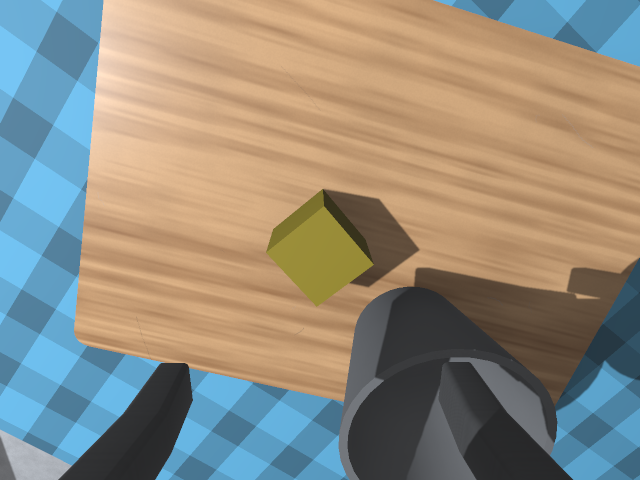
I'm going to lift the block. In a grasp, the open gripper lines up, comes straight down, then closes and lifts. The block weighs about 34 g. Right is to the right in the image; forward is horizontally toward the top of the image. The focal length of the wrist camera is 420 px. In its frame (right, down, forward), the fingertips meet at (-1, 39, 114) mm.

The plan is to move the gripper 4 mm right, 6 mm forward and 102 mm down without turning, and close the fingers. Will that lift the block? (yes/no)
yes

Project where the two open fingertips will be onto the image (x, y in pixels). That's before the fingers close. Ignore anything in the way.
(256, 238) and (393, 238)

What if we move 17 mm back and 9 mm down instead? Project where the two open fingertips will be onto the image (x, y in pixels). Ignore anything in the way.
(205, 410) and (426, 409)

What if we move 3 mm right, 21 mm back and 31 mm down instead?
(228, 374) and (418, 373)

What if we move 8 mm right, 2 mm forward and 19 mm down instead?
(231, 337) and (448, 337)

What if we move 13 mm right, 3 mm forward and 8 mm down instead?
(242, 354) and (477, 353)

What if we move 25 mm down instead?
(212, 333) and (419, 333)

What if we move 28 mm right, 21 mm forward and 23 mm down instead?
(297, 275) and (518, 275)

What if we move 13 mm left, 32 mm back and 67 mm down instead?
(210, 344) and (362, 343)

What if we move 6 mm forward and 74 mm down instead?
(237, 259) and (394, 258)
